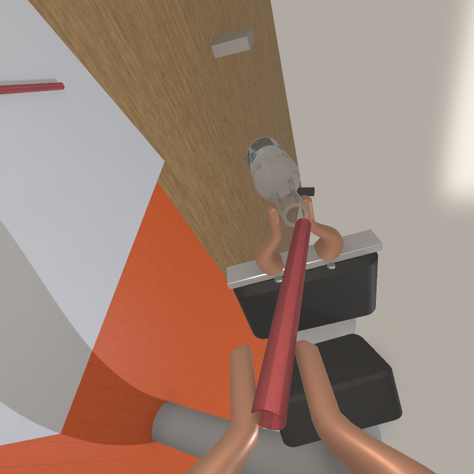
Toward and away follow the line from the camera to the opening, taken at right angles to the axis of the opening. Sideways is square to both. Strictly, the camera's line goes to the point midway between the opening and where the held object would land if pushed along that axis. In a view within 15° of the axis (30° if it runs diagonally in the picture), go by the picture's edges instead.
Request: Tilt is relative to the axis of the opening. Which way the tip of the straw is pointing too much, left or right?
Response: It points too much to the right.

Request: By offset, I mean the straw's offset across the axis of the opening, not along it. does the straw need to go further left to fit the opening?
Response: yes

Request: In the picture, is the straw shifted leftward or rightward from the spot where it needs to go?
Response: It's shifted rightward.

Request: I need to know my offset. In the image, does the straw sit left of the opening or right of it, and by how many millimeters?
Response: Right of it, 1.1 mm

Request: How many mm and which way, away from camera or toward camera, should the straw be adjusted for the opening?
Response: 1.4 mm toward the camera.
